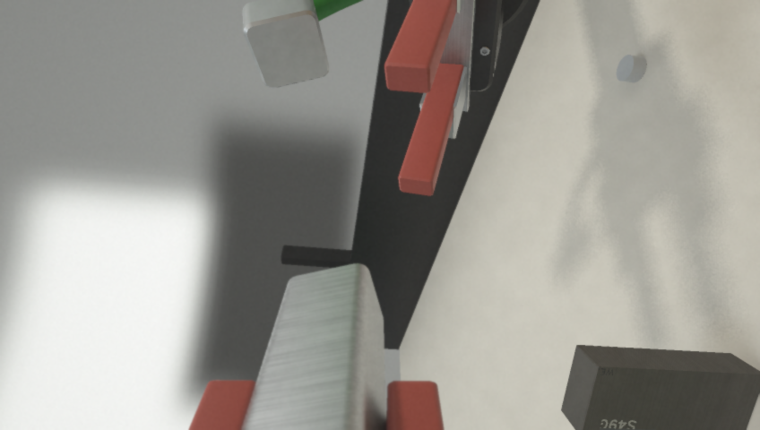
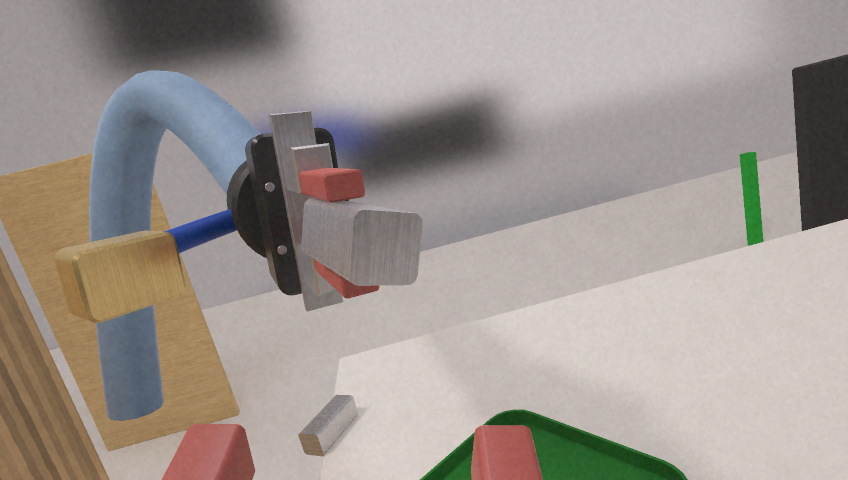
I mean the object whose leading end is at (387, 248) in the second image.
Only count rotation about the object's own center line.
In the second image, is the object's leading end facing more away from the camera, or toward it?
Toward
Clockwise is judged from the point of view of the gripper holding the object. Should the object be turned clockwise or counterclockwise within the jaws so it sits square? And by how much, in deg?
Clockwise, 14 deg
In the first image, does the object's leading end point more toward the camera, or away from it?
Away
